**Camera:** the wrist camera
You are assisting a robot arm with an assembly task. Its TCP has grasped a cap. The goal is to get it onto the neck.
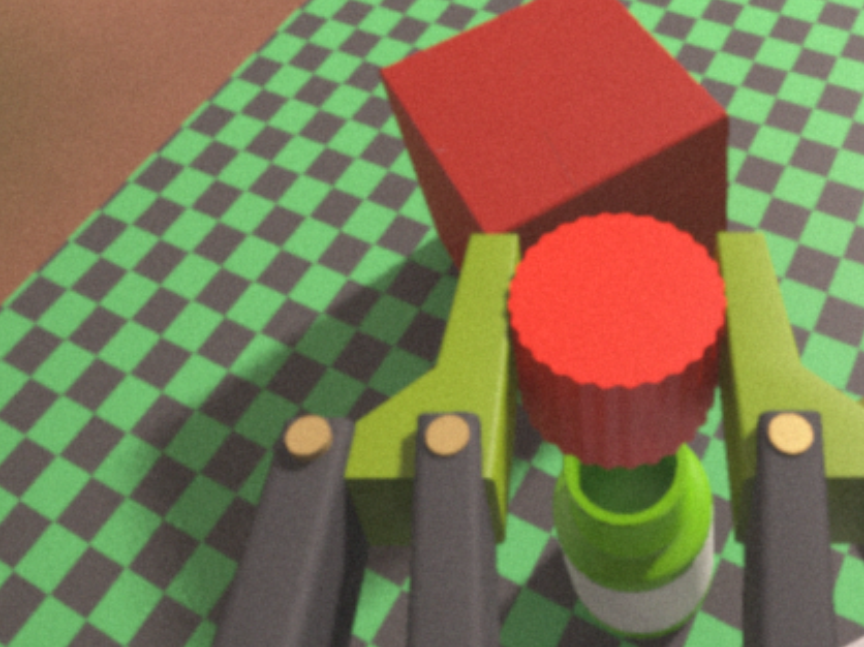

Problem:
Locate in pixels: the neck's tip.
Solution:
(625, 461)
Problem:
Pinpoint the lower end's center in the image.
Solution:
(617, 376)
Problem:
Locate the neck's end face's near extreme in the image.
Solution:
(635, 523)
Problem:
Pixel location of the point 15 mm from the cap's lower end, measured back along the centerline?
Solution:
(617, 308)
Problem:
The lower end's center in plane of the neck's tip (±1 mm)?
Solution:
no
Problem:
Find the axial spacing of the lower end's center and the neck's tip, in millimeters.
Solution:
29.0 mm
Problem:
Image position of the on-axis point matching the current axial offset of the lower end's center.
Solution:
(610, 375)
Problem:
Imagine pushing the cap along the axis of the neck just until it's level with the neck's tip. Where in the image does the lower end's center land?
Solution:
(631, 463)
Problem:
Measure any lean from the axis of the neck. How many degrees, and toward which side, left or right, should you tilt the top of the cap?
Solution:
4.8 degrees, left
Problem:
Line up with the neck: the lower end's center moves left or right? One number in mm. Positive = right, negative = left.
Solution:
-0.9
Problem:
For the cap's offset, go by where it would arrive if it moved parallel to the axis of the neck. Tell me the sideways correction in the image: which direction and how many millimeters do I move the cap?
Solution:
Left, 0.9 mm
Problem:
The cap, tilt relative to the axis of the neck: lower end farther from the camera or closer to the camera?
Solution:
closer
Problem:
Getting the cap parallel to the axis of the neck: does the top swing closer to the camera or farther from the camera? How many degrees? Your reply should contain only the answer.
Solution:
closer, 6.2°
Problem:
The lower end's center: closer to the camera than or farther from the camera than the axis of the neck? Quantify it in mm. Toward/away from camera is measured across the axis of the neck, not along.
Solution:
closer, 0.4 mm
